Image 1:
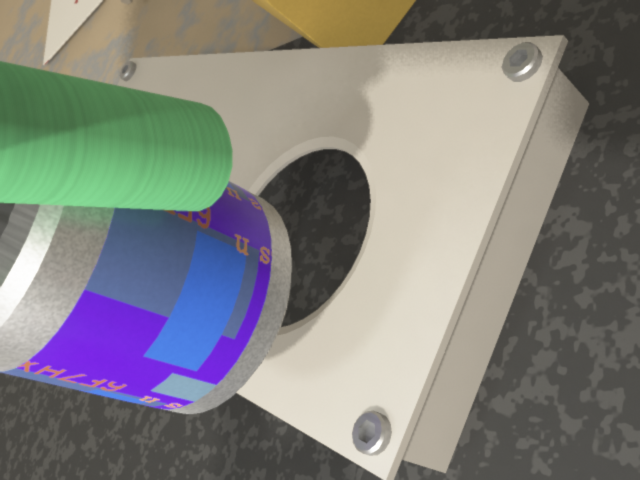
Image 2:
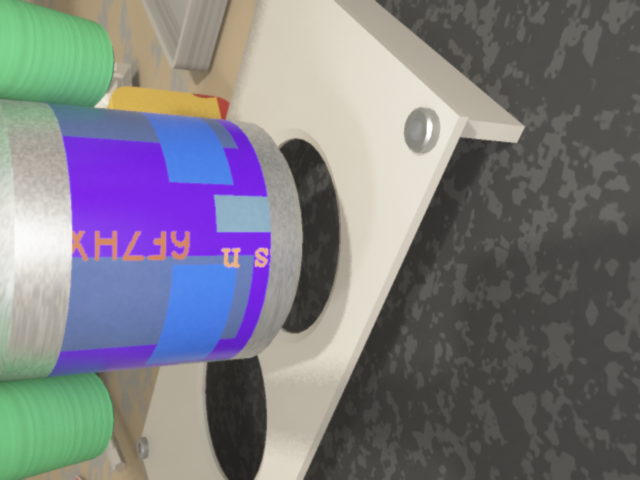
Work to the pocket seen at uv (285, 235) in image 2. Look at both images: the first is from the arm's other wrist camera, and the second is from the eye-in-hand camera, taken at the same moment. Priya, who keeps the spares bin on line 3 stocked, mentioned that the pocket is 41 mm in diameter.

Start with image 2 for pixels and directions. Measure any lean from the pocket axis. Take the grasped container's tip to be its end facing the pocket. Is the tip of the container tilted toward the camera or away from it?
away
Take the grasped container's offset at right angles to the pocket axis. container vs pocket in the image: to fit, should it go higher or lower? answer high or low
high
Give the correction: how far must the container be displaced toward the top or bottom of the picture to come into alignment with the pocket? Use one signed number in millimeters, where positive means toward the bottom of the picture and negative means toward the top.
-0.9 mm
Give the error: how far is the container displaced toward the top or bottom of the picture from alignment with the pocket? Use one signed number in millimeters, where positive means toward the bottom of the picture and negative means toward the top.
+0.9 mm
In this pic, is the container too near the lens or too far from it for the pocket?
Too near
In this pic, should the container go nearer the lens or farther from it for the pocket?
Farther
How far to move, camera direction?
23.1 mm away from the camera.
